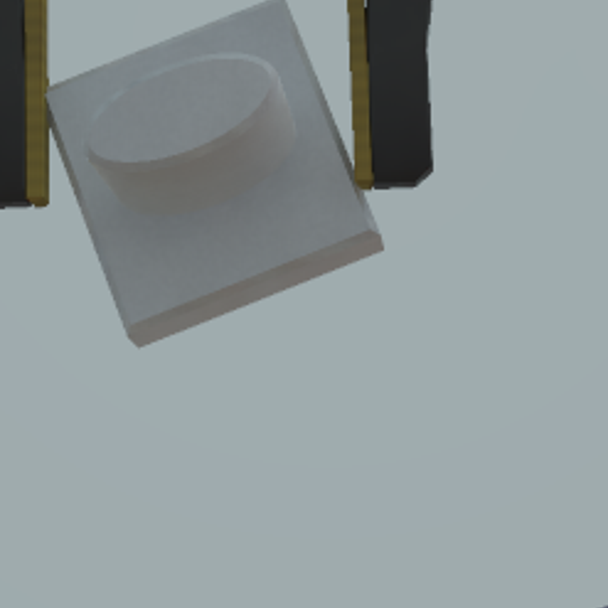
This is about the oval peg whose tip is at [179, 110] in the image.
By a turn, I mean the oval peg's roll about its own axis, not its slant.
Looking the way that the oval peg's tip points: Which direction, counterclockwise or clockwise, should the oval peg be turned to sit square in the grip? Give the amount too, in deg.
19 degrees counterclockwise
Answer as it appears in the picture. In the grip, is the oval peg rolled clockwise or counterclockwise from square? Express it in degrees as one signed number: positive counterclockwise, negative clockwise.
19
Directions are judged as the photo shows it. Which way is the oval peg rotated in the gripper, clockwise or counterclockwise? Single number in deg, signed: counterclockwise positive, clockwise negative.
19
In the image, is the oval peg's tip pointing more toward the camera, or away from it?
toward
